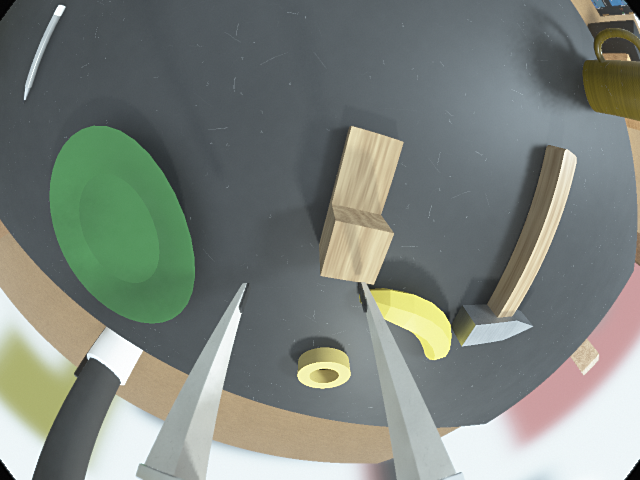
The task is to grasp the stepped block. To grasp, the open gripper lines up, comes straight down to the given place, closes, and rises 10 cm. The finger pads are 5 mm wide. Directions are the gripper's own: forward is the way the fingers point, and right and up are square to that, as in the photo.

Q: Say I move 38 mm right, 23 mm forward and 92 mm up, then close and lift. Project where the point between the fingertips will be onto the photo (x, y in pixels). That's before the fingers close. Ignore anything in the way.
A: [367, 125]

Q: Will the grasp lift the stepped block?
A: No.

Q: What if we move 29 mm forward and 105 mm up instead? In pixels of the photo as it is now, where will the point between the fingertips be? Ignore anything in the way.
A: [301, 102]
